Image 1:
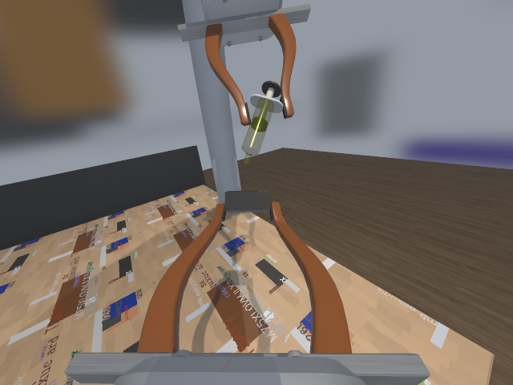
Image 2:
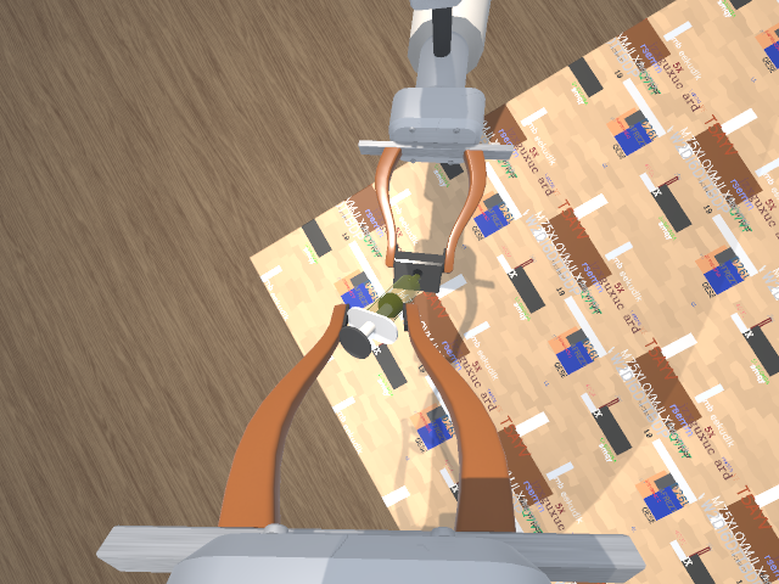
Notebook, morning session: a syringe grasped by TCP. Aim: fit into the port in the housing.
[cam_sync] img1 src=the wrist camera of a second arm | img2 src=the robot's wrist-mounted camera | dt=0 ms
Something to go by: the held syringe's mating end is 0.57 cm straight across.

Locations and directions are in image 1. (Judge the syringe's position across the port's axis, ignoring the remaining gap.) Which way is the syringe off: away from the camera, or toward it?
toward
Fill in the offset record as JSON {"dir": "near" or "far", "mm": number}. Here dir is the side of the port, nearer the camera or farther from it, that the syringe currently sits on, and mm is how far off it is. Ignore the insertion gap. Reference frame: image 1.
{"dir": "near", "mm": 10}
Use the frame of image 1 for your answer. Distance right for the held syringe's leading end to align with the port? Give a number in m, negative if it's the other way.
0.001
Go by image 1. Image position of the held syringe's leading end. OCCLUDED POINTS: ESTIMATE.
[245, 164]
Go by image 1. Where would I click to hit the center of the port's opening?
[247, 192]
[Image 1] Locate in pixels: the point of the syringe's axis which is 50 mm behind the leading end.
[263, 111]
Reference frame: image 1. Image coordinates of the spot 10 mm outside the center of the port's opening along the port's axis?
[247, 181]
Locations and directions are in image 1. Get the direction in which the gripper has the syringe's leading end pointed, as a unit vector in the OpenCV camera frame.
[-0.31, 0.93, -0.17]
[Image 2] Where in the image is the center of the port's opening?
[417, 274]
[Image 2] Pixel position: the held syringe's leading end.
[417, 277]
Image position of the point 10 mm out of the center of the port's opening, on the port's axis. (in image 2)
[416, 280]
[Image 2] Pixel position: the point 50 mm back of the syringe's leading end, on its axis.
[379, 317]
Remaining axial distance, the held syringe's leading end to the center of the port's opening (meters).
0.022 m
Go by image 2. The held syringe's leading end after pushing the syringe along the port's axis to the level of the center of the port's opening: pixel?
[419, 262]
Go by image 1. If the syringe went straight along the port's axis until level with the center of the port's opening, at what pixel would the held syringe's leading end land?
[245, 190]
